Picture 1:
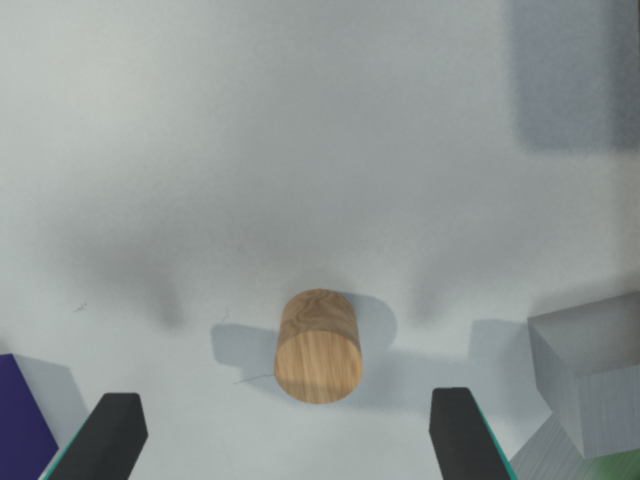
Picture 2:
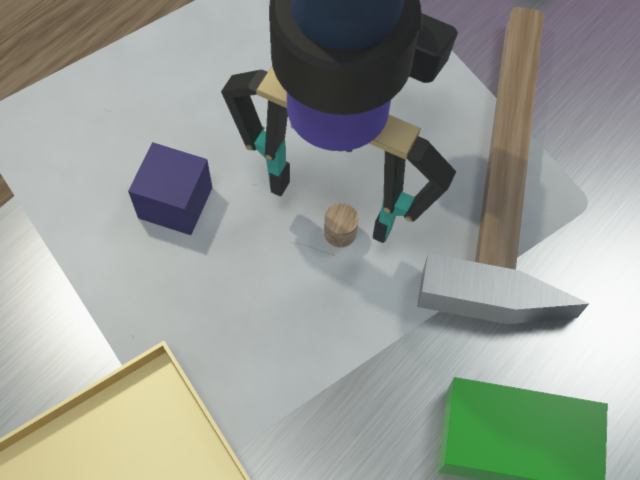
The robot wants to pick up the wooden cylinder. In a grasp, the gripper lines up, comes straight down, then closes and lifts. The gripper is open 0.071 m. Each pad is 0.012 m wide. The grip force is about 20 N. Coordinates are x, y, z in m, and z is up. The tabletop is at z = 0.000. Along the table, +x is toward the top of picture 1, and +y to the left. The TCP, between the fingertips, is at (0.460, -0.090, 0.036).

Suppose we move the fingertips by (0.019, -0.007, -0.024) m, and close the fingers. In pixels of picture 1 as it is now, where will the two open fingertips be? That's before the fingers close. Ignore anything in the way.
(192, 301) and (442, 297)

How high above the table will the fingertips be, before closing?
0.013 m

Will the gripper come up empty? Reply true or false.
true
